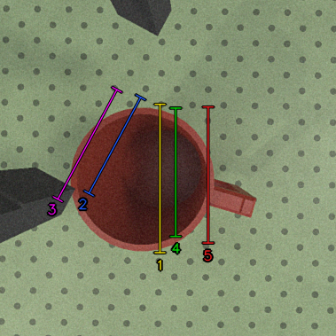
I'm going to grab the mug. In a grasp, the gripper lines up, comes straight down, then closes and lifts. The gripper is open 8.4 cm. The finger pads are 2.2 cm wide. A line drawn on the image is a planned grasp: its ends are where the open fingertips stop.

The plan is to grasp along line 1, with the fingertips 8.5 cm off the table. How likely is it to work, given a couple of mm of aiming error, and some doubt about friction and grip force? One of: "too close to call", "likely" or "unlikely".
likely
